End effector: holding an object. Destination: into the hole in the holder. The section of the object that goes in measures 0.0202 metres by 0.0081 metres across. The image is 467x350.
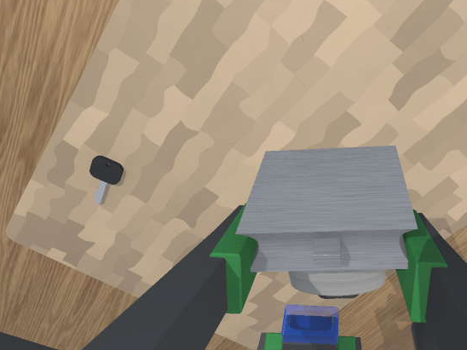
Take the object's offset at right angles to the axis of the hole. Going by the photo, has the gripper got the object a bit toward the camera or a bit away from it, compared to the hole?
A bit away from the camera, 3 mm.
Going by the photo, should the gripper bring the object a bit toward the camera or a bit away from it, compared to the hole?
A bit toward the camera, 3 mm.
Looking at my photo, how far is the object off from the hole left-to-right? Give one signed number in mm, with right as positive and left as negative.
+12 mm
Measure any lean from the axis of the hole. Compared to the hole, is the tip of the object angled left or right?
Right.
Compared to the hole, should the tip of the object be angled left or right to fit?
Left.
